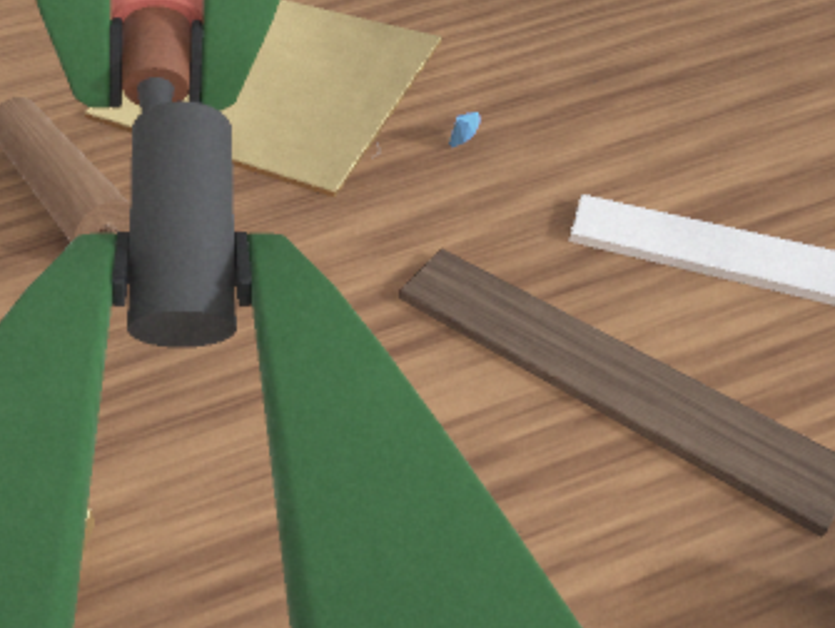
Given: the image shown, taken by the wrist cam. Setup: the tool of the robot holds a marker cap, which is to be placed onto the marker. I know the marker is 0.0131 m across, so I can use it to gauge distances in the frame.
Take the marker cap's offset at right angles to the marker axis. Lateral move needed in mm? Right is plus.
-5 mm
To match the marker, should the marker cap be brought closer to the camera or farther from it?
Farther
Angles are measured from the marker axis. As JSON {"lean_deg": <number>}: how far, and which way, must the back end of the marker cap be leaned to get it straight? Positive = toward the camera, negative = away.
{"lean_deg": 3}
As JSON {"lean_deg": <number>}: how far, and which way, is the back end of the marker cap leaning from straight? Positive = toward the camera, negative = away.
{"lean_deg": -3}
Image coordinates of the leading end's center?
(181, 128)
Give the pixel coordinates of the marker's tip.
(155, 130)
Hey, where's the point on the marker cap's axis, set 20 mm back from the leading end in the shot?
(181, 236)
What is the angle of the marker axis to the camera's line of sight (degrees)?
55 degrees
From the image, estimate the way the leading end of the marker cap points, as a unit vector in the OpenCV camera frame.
[0.00, -0.92, 0.39]
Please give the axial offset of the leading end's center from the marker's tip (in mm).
3 mm
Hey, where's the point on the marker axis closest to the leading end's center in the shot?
(154, 146)
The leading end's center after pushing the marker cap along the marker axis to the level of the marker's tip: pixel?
(181, 111)
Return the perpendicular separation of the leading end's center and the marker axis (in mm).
7 mm
